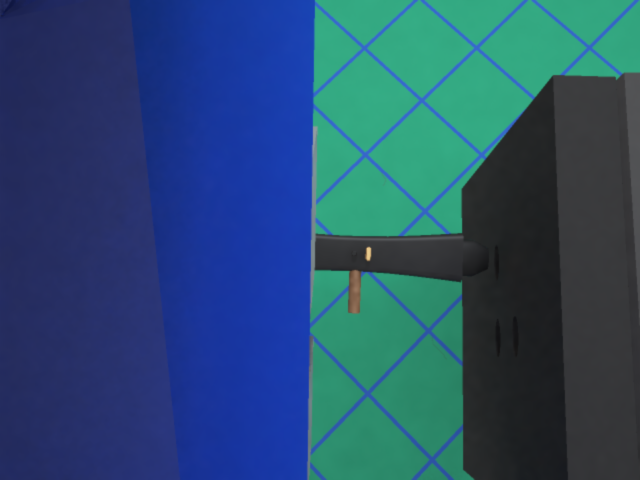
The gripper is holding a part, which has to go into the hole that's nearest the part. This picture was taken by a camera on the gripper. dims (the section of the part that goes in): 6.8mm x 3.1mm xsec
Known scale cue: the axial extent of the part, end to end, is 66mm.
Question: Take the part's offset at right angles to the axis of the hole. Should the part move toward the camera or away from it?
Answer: away

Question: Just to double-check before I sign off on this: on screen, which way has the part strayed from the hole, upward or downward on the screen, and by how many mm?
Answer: Upward, 0.7 mm
